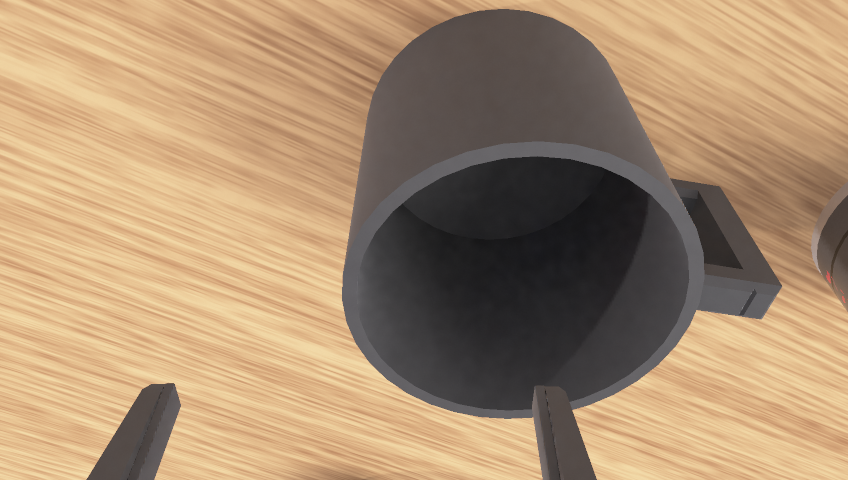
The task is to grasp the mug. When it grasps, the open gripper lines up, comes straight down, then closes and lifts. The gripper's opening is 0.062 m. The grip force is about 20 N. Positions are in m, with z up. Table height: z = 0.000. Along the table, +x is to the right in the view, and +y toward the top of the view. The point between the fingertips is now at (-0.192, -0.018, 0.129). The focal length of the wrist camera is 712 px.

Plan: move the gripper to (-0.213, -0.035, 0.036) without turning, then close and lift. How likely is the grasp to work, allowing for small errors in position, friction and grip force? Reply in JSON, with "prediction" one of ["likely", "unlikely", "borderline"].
{"prediction": "likely"}

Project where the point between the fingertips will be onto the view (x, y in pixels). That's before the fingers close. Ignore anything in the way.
(313, 191)
